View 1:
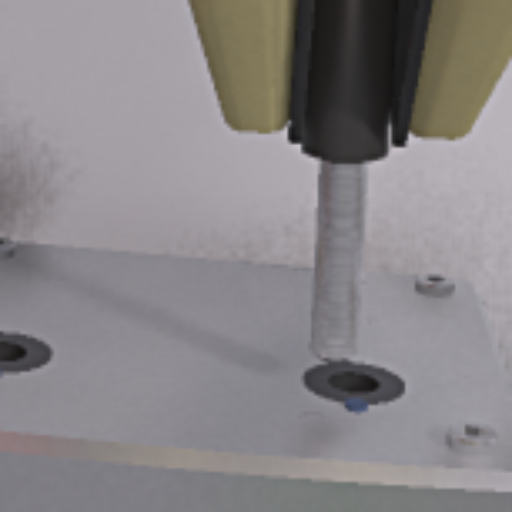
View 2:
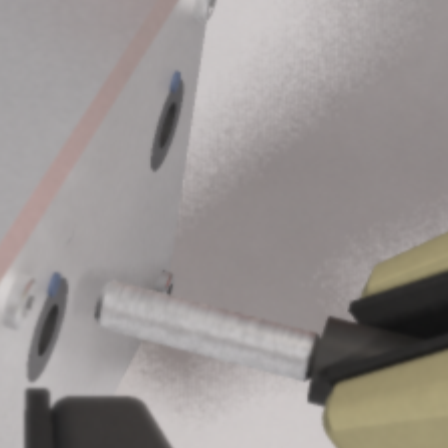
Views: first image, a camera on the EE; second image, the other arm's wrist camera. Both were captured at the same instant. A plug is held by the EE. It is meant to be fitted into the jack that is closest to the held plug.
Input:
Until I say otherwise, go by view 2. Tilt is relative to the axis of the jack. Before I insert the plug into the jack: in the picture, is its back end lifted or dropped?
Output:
Lifted
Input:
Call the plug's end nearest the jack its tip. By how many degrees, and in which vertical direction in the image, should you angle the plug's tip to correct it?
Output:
3° up
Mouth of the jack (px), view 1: [354, 383]
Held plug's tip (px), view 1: [333, 355]
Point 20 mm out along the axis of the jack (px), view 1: [377, 161]
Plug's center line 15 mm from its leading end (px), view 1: [342, 186]
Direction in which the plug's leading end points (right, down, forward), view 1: [-0.04, 0.96, 0.26]
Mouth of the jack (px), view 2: [47, 330]
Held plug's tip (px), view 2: [100, 302]
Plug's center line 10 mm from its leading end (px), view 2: [219, 333]
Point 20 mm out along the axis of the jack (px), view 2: [284, 405]
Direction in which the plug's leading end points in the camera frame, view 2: [-0.94, -0.24, 0.24]
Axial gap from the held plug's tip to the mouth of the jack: 3.5 mm
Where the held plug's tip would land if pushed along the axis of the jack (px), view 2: [59, 289]
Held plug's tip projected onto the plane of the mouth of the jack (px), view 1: [329, 393]
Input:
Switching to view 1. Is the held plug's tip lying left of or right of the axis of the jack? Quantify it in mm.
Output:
2.0 mm left
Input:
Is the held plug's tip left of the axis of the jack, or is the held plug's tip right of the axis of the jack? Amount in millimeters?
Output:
2.0 mm left
